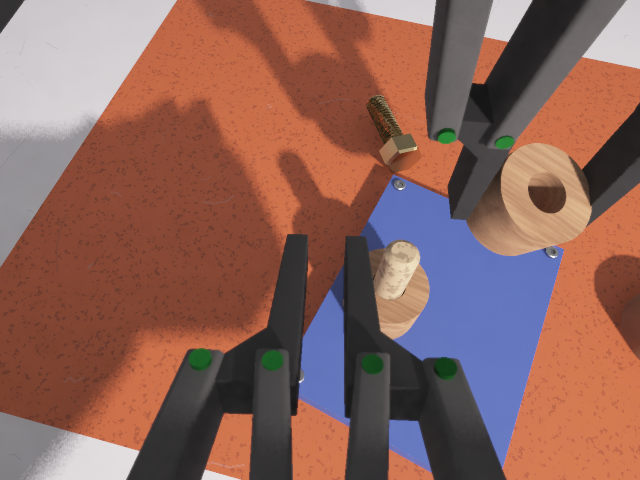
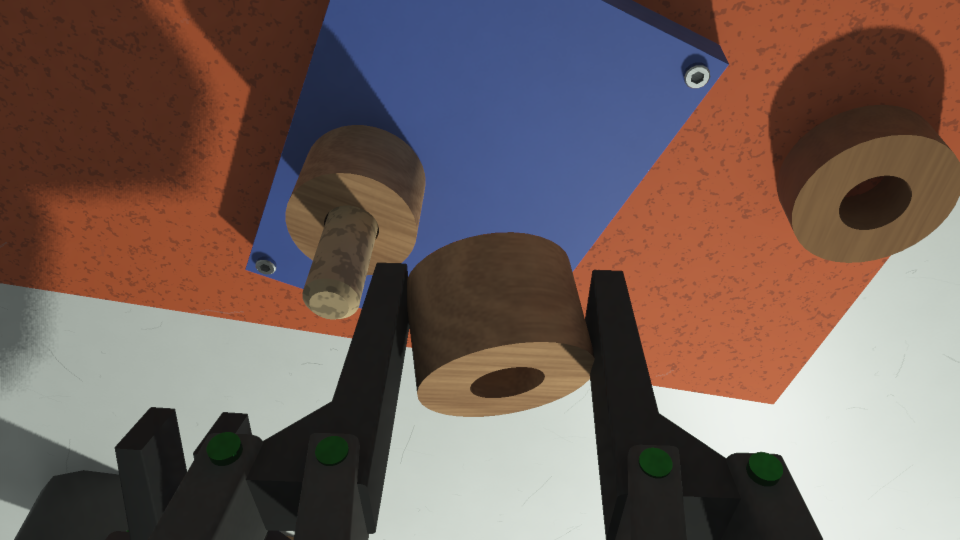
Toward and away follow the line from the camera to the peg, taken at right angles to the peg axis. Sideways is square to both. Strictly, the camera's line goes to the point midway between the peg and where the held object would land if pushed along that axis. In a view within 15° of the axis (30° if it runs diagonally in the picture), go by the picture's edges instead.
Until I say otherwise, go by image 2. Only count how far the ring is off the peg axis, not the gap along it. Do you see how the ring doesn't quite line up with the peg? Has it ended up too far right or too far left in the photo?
It's ended up too far right.

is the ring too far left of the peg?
no

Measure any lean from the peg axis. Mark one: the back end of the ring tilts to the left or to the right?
right

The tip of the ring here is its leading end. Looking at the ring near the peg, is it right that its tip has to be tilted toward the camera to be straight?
No

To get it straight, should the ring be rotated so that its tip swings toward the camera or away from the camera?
Away from the camera

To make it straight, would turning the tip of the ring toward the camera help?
No

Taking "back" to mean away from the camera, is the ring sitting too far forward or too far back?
too far forward

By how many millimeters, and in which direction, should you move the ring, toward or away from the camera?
22.4 mm away from the camera
